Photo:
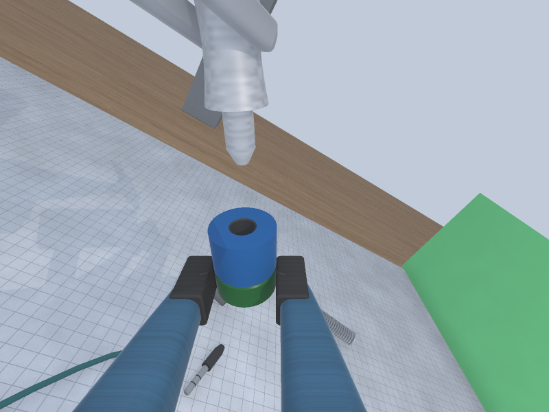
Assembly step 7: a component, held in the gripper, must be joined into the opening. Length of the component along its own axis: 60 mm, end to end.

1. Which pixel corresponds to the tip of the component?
(242, 162)

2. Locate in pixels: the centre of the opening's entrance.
(242, 226)

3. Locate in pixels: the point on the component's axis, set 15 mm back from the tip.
(236, 94)

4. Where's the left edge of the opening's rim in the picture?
(229, 227)

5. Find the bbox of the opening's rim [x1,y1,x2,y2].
[230, 218, 255, 234]

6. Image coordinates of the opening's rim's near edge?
(243, 234)

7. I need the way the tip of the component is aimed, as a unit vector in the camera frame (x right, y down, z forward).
[0.02, 0.84, 0.54]

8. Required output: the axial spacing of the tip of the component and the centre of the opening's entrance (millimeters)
19.7

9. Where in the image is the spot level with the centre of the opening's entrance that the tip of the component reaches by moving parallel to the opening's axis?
(246, 228)

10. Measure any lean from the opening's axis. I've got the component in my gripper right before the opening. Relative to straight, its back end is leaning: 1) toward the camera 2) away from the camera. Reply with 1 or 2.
2

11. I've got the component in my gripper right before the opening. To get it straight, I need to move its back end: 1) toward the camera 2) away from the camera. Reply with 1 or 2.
1

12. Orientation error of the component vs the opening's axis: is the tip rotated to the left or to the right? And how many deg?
1 degree right

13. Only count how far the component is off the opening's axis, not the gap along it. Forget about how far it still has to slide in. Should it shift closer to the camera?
No

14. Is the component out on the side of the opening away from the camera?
No

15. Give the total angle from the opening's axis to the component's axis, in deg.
2
